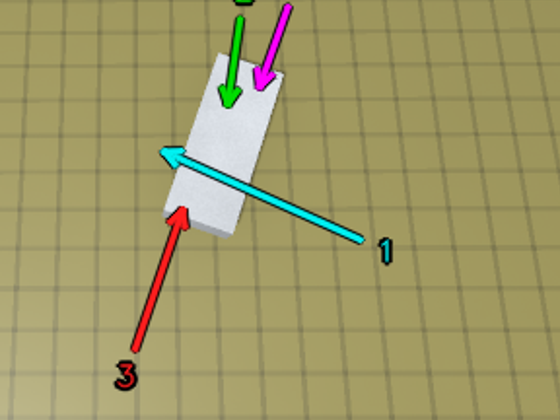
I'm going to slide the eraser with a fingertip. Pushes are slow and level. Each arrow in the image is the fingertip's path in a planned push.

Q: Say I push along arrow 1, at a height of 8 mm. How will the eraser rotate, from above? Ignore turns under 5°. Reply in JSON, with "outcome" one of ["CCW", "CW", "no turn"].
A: {"outcome": "CW"}
